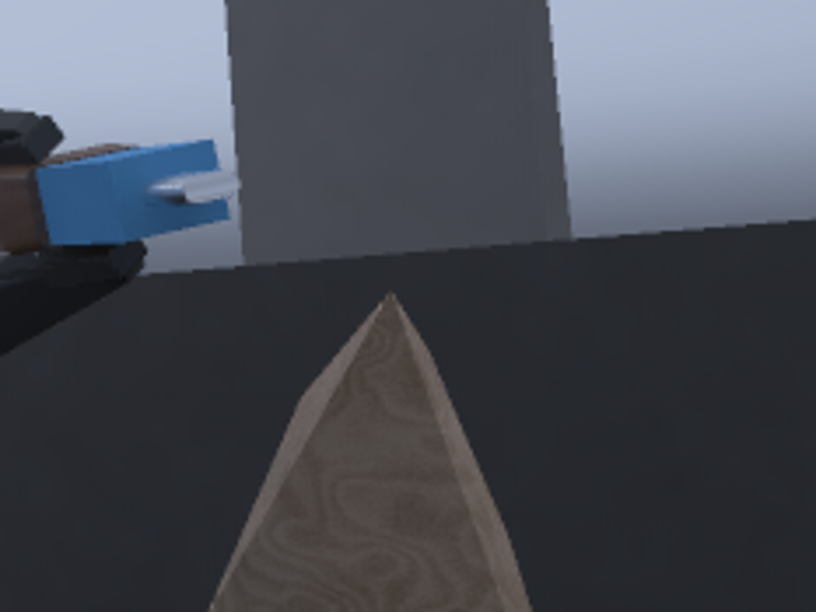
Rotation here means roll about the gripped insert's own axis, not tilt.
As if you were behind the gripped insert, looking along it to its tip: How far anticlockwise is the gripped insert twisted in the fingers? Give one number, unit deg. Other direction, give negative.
27
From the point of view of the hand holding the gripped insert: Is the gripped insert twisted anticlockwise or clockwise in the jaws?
anticlockwise
